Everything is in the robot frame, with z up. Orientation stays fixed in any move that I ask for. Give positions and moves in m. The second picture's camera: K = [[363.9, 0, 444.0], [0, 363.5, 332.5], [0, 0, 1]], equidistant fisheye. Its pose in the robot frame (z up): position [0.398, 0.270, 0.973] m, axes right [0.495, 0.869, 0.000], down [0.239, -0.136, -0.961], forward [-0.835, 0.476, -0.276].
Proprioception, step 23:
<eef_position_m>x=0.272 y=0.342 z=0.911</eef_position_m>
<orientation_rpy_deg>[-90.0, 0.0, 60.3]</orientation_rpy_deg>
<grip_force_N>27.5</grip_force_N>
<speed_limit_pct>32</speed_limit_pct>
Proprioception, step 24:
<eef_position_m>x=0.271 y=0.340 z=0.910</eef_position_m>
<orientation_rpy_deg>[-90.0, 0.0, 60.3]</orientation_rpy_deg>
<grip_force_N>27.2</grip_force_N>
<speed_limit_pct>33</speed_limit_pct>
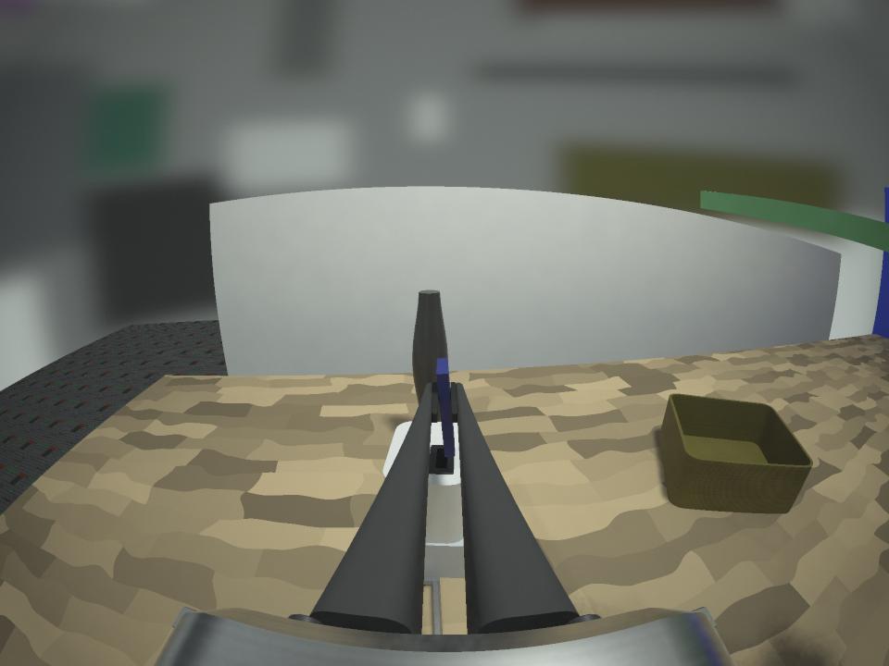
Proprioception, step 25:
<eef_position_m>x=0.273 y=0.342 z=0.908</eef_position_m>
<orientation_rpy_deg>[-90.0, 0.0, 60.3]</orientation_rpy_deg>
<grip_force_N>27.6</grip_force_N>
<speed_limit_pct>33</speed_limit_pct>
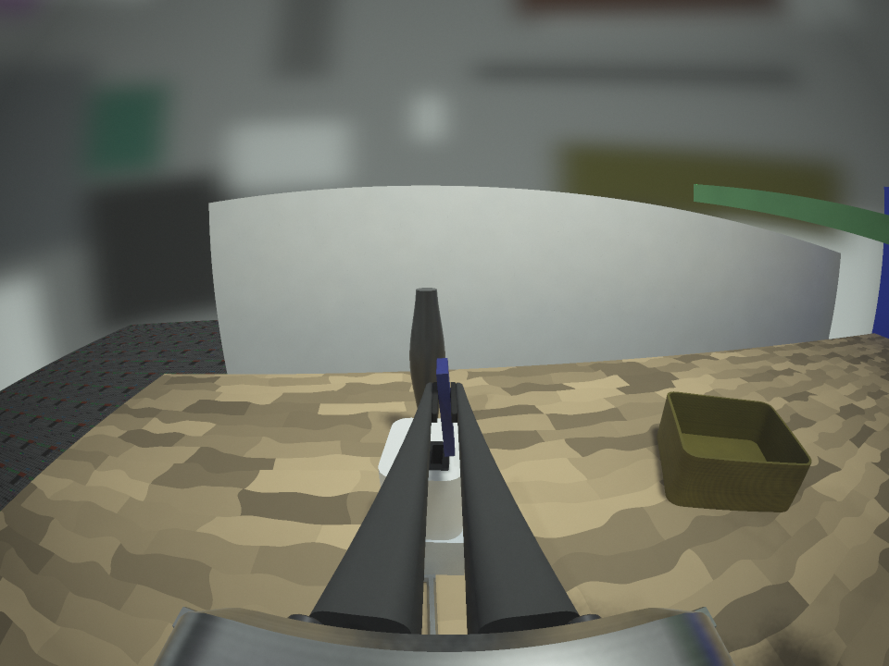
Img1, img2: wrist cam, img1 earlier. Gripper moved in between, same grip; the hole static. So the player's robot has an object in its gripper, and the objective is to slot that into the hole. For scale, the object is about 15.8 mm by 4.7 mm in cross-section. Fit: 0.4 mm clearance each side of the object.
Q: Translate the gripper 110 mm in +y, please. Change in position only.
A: x=0.000 y=0.110 z=0.000
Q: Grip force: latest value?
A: 27.6 N
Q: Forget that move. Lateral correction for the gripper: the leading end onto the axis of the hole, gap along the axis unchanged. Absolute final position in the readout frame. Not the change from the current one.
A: x=0.265 y=0.340 z=0.908
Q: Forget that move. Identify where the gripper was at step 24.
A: x=0.271 y=0.340 z=0.910
